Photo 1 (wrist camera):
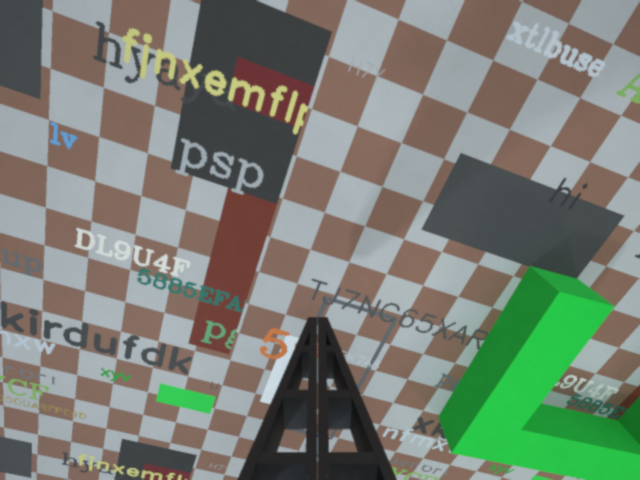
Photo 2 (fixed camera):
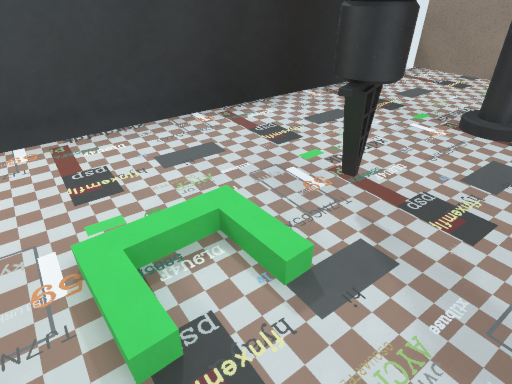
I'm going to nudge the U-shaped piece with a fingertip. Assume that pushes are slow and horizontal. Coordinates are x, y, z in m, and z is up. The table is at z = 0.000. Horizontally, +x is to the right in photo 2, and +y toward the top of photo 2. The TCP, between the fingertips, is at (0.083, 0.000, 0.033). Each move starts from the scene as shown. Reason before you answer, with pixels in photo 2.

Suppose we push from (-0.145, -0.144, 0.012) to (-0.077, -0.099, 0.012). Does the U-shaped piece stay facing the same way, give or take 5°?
Center of mass: (186, 249)
Path: (53, 303) to (171, 256)
Looking along the push, its line passes 0.001 m right of the center of mass.
That leaves almost no lever to turn it.
Answer: Yes

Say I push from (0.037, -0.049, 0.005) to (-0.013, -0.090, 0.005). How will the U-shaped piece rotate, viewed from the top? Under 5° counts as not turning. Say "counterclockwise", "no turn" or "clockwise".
Center of mass: (186, 249)
Path: (308, 224) to (254, 255)
Looking along the push, its line passes 0.034 m left of the center of mass.
Pushing on the left turns it clockwise.
Answer: clockwise
